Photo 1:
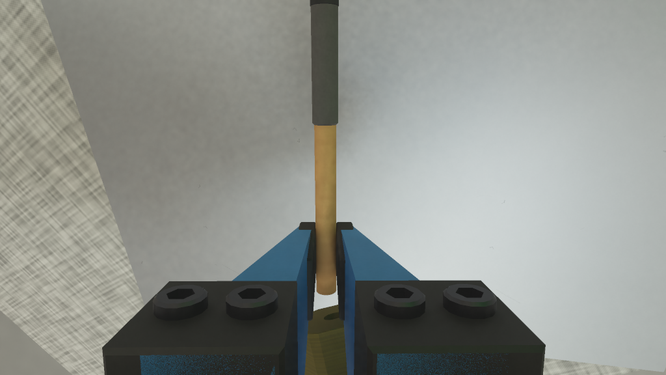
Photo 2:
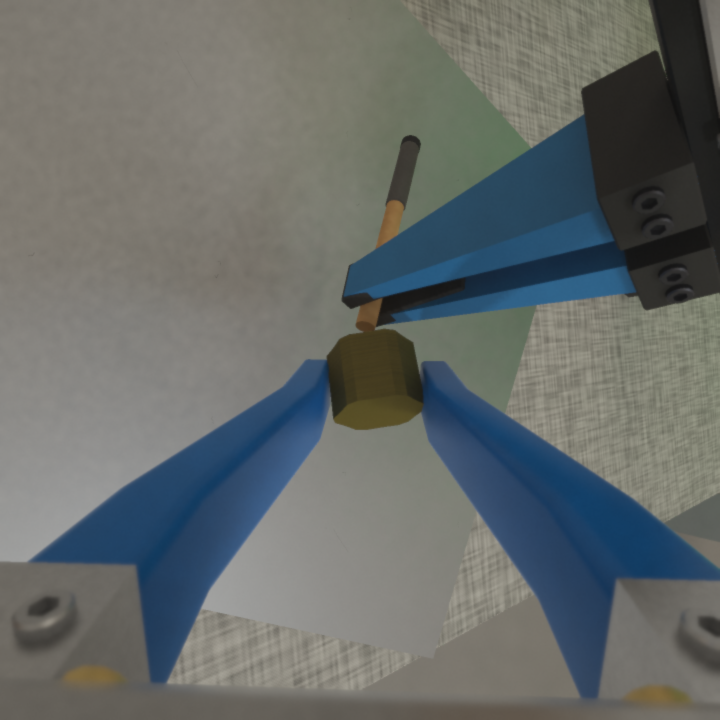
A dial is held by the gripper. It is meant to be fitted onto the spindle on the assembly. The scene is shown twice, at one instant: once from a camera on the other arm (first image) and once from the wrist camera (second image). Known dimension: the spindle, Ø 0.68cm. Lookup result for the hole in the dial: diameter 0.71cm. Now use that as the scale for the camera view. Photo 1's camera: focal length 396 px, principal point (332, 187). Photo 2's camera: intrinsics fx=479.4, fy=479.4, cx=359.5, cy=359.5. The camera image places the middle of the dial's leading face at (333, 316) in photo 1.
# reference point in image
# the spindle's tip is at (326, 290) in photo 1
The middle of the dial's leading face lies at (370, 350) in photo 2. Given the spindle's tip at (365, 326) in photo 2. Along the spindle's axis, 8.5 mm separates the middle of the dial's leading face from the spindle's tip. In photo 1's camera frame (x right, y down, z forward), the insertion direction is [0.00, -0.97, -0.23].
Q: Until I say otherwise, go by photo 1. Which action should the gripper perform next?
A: Tilt the dial's rear end 13° to the left and 15° further from the camera, pivoting on its leading end. Shift the dial 3 mm to the left and 2 mm further from the camera. Then slide it straight on.
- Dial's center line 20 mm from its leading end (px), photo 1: (346, 373)
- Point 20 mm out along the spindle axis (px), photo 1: (326, 341)
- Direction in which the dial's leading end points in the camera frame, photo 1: [-0.23, -0.97, 0.02]
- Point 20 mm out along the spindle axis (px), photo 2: (352, 379)
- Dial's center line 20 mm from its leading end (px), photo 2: (378, 407)
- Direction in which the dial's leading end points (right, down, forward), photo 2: [-0.12, -0.88, 0.45]
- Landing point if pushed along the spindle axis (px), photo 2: (375, 329)
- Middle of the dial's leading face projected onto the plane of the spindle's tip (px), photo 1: (333, 293)
